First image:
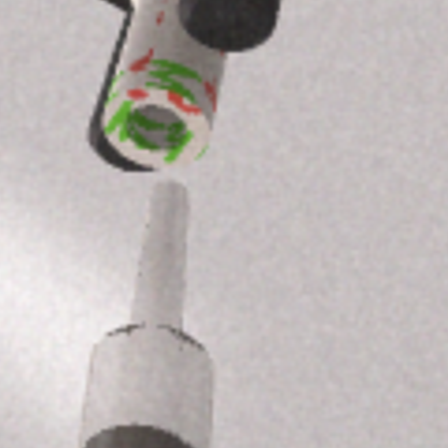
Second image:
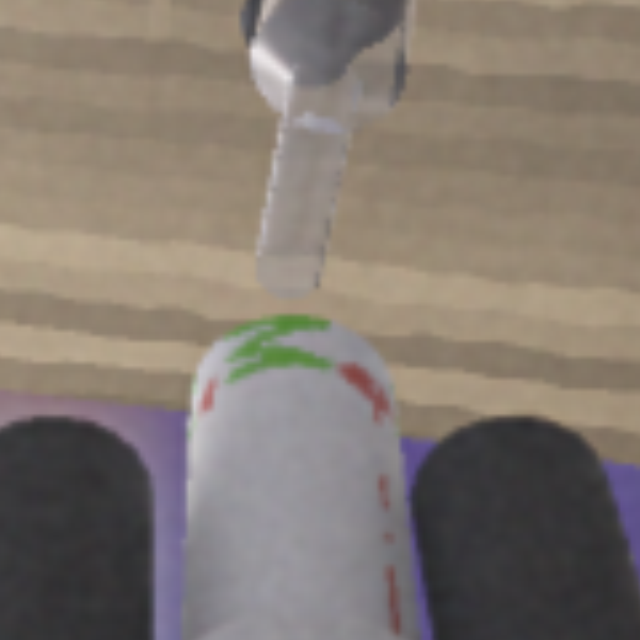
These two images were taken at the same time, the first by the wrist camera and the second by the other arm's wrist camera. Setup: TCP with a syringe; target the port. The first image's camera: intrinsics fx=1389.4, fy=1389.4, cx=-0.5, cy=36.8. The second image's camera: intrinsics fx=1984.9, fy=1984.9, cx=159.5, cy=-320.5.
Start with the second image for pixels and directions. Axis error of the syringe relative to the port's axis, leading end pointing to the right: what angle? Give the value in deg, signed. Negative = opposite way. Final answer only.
-8.0

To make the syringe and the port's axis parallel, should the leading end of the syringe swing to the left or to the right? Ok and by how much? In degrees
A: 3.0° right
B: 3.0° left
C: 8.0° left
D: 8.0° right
D

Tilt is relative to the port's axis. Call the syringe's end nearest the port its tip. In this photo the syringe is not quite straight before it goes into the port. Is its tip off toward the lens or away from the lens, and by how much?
Away from the lens, 1.9°

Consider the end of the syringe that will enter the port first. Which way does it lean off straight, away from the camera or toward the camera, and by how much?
Away from the camera, 1.9°

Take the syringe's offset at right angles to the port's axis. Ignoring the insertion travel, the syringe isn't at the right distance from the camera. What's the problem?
It's too close to the camera.

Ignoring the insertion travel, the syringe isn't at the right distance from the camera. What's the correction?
Move it farther from the camera.
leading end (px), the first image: [169, 195]
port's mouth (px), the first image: [155, 128]
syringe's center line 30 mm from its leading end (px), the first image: [146, 413]
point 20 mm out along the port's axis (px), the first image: [121, 264]
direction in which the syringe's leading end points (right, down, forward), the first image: [0.17, -0.55, 0.82]
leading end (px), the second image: [287, 271]
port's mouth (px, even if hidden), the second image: [293, 401]
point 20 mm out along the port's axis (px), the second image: [287, 210]
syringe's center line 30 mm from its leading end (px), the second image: [335, 29]
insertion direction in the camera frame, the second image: [-0.04, 0.31, -0.95]
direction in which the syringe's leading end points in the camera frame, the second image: [-0.18, 0.34, -0.92]
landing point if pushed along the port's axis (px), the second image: [290, 353]
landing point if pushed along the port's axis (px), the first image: [181, 143]

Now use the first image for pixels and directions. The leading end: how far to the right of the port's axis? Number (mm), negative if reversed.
3
